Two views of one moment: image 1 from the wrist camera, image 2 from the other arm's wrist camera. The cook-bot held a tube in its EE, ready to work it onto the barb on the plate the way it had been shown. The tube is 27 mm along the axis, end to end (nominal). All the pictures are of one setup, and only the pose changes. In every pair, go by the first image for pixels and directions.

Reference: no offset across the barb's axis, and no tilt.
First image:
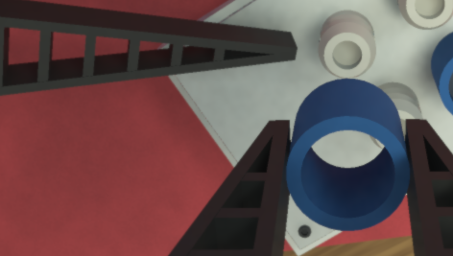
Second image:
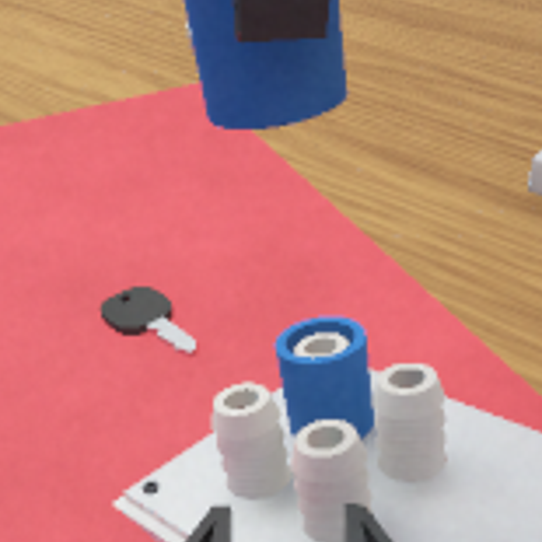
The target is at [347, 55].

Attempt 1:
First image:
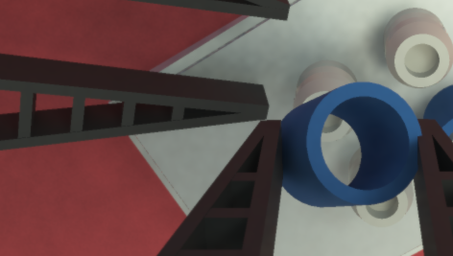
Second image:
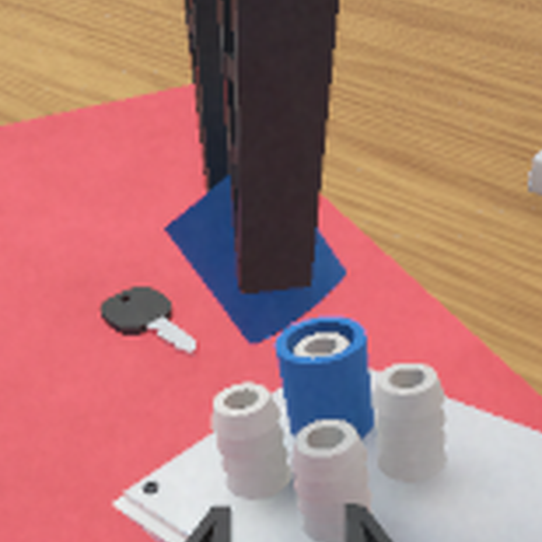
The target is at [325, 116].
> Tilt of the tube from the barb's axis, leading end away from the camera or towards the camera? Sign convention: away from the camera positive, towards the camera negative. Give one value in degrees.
26
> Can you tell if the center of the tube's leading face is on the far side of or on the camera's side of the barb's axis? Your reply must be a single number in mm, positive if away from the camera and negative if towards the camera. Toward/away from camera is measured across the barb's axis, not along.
-2
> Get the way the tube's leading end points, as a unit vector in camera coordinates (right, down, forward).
[-0.32, 0.10, 0.94]

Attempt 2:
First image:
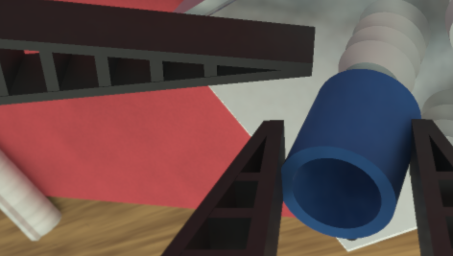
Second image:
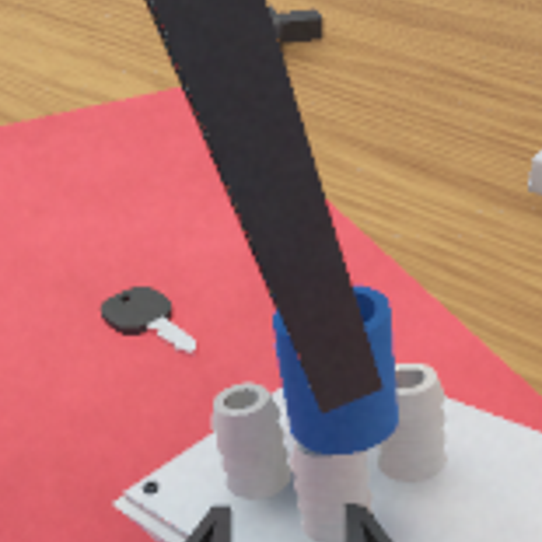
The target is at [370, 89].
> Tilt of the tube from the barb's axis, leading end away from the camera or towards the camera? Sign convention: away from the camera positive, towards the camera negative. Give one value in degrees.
0
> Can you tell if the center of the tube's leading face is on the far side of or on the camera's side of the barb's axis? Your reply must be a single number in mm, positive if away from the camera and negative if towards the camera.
4
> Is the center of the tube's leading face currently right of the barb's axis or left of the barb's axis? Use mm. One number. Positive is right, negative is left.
2
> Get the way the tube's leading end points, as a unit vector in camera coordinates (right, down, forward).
[0.26, -0.60, 0.76]

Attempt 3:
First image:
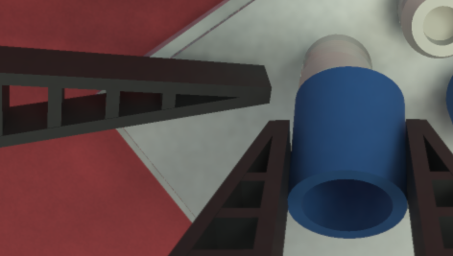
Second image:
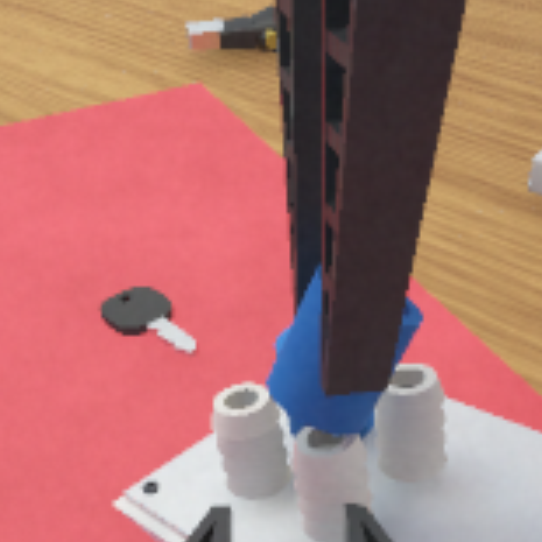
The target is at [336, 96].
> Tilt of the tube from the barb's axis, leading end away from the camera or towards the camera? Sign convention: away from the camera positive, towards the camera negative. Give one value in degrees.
-32
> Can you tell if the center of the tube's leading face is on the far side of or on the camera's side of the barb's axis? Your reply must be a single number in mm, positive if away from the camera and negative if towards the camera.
-1
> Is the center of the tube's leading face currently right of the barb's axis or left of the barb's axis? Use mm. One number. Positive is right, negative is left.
3
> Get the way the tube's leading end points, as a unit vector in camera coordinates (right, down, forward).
[0.03, -0.77, 0.64]

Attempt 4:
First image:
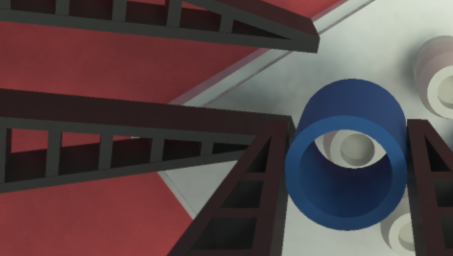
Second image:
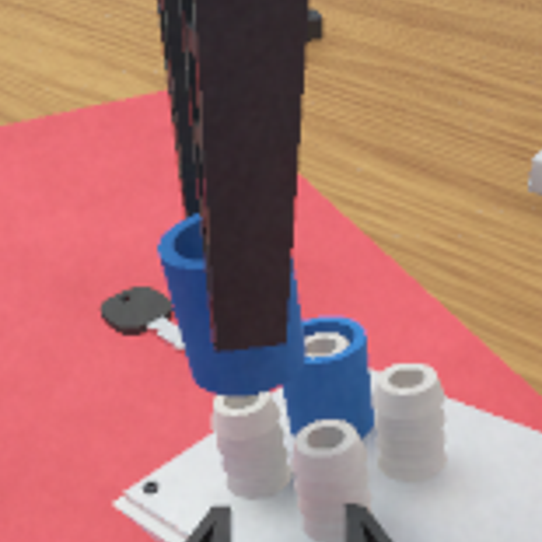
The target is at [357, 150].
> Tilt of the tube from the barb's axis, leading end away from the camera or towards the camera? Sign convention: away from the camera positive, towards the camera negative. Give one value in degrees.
0
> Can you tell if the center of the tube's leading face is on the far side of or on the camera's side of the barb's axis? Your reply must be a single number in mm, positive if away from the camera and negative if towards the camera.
-13
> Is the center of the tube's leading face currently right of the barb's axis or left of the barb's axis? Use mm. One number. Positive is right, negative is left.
-1
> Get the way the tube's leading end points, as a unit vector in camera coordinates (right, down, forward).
[0.08, -0.32, 0.95]
